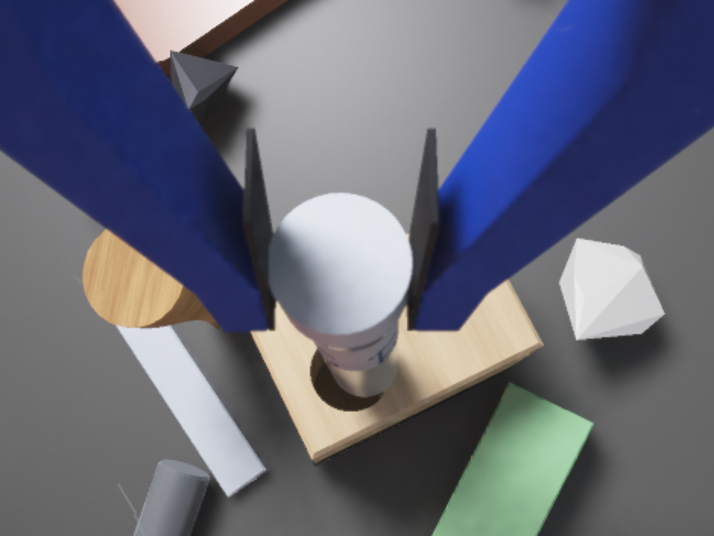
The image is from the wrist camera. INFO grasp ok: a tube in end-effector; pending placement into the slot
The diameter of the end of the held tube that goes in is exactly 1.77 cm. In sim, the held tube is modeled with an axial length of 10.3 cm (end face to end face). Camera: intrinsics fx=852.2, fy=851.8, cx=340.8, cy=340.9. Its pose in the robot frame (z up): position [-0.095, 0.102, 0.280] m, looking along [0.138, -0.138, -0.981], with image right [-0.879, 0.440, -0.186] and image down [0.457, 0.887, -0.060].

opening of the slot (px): x=350, y=371
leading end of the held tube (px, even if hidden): x=364, y=364
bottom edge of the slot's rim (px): x=350, y=411
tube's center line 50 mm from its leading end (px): x=355, y=329
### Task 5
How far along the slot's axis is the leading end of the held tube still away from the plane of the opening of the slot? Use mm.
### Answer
Can't tell exactly when looking along the axis: about 0 to 7 mm. A side view would help.
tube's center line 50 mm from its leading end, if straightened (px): x=373, y=331
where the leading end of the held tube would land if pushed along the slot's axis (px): x=364, y=364
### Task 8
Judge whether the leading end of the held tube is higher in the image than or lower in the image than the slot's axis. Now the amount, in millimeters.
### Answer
higher, 1.8 mm
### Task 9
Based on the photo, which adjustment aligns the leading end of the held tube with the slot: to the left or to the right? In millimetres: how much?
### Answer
left, 3.7 mm
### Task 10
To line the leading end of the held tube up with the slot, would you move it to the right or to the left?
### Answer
left
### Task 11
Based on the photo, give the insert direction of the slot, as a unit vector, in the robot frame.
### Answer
[0.22, 0.00, -0.98]
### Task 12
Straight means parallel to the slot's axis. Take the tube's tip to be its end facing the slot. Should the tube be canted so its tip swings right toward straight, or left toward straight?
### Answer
Left
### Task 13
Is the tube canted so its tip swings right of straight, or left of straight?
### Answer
Right
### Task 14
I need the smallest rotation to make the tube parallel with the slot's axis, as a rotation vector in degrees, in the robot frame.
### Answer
[-2, -4, -1]
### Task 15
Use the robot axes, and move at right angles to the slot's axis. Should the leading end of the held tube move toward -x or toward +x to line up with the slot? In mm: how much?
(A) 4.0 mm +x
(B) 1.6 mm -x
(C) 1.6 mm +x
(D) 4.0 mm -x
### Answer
A
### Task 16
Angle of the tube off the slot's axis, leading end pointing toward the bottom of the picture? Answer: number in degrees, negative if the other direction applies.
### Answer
1
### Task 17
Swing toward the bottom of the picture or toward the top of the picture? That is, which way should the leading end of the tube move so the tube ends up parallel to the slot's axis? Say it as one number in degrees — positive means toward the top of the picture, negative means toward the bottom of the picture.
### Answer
1
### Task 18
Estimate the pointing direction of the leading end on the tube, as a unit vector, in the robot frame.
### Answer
[0.16, 0.04, -0.99]
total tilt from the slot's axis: 4 degrees
